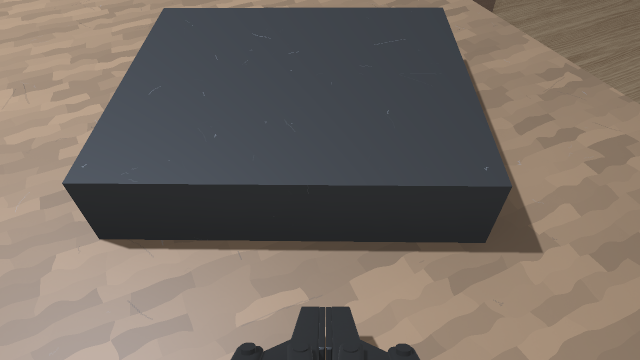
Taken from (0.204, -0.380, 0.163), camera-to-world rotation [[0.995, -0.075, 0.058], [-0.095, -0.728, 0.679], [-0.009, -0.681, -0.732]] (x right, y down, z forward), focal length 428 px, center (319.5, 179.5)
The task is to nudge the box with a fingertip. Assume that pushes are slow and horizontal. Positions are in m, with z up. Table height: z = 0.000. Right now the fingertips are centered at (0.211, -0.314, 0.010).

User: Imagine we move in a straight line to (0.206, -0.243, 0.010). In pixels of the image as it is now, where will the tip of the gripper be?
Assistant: (299, 187)

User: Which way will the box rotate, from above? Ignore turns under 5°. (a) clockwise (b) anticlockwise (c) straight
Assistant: c

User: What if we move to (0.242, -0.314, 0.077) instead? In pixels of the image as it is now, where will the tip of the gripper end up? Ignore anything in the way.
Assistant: (442, 211)

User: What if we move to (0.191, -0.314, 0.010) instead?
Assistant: (269, 336)

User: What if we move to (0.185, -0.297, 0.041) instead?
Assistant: (243, 250)

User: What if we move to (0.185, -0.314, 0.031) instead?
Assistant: (245, 312)
